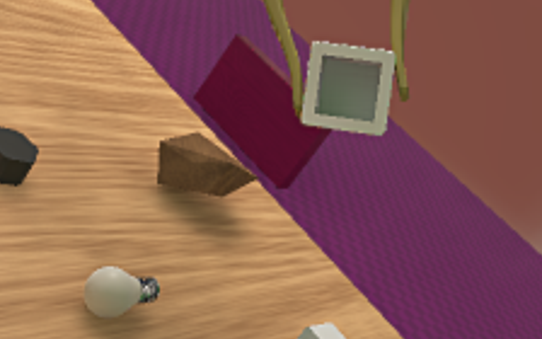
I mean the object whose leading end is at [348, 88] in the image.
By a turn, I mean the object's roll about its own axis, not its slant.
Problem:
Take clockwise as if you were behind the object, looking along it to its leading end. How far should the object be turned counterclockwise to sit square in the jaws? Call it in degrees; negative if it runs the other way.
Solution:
-18

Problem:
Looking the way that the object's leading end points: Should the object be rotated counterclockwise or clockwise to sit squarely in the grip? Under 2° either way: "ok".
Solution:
clockwise
